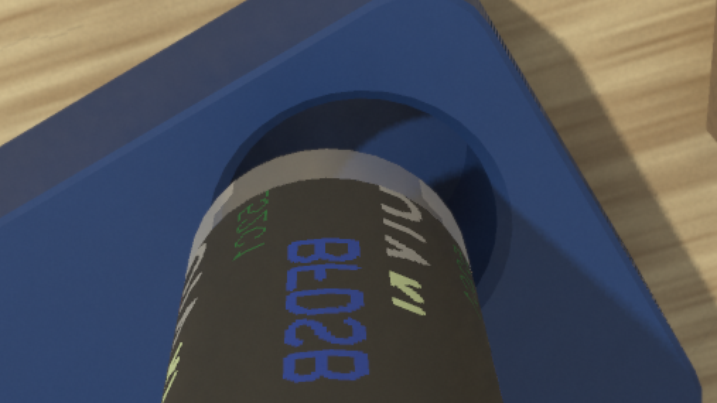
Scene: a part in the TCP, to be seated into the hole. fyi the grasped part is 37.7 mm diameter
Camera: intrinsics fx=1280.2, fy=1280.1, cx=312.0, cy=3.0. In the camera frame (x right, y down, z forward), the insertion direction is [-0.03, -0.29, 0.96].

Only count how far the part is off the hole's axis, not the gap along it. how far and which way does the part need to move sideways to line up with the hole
5.2 mm right

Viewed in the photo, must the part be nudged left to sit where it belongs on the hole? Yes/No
No

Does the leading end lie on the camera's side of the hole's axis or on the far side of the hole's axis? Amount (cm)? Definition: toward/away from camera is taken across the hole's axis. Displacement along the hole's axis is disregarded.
0.52 cm to the camera's side

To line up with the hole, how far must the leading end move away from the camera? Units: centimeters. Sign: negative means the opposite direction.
+0.52

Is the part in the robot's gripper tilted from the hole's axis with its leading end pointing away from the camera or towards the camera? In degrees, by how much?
0.2° away

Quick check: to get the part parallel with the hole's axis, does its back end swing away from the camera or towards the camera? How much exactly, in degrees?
0.2° away

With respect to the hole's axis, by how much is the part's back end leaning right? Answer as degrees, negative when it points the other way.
-1.7

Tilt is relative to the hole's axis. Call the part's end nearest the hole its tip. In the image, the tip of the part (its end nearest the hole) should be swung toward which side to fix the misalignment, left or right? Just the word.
left
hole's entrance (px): (360, 233)
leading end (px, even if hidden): (328, 271)
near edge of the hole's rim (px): (346, 104)
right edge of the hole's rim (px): (498, 217)
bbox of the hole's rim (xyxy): [221, 104, 498, 355]
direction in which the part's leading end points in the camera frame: [0.00, -0.29, 0.96]
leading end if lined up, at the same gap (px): (370, 300)
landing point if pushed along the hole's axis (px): (322, 206)
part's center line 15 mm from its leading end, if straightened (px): (333, 330)
